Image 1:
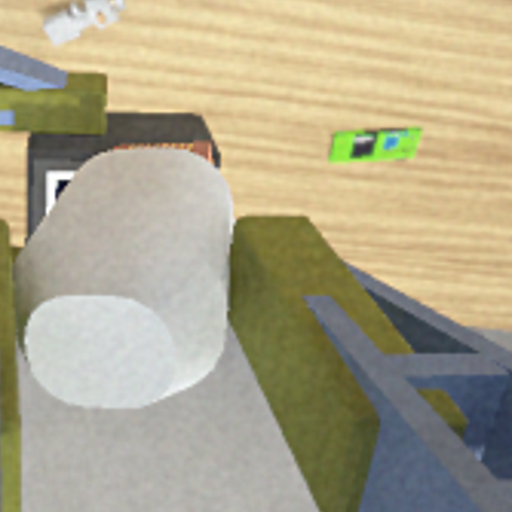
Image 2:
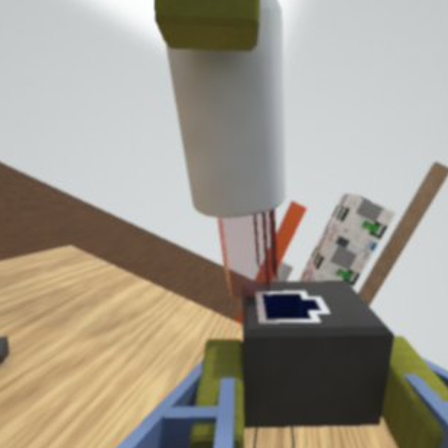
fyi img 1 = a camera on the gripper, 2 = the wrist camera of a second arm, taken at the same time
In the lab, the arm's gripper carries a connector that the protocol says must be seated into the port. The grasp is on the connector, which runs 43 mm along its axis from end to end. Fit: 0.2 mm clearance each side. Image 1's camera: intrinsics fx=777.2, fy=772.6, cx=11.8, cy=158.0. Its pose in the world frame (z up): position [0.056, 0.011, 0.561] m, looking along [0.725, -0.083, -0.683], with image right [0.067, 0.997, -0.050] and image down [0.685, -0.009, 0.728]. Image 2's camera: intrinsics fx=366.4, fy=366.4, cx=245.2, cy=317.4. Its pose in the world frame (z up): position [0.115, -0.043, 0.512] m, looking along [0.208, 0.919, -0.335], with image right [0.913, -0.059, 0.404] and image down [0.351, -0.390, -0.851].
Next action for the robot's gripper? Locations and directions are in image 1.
Swing the connector's tail end 11 deg right and 7 deg away from the camera, pivoting on its tip. Roll it 9 deg clockwise, as seen from its tail end. Shift the connector 8.3 mm left and 4.8 mm away from the camera. Then slide it straight in.
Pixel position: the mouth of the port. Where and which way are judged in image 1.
(102, 206)
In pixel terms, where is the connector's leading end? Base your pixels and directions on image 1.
(164, 169)
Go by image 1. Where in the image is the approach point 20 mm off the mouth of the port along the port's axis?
(108, 288)
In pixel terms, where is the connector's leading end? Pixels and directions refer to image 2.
(245, 280)
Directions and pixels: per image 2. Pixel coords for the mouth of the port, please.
(284, 305)
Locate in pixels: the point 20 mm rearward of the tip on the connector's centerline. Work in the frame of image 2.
(234, 166)
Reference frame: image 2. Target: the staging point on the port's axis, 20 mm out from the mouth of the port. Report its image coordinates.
(288, 178)
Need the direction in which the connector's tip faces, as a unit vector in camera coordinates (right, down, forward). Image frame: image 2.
[0.08, 0.81, 0.58]
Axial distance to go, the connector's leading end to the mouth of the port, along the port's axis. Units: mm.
2.3 mm
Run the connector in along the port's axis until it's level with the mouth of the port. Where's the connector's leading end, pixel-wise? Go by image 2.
(245, 292)
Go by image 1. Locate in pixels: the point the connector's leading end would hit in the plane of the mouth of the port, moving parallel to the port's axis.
(162, 162)
